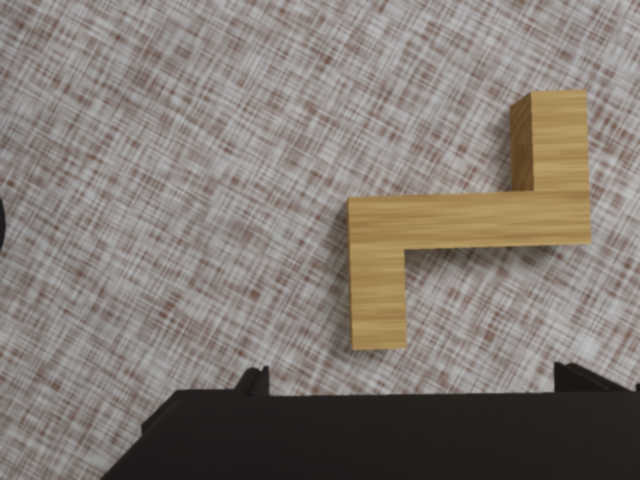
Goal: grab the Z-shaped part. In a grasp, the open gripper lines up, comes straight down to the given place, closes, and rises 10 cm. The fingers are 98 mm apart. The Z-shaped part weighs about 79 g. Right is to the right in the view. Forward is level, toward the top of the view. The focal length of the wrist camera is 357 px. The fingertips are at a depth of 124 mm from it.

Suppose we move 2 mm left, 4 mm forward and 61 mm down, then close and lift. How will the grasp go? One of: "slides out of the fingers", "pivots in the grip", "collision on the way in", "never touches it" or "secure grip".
secure grip
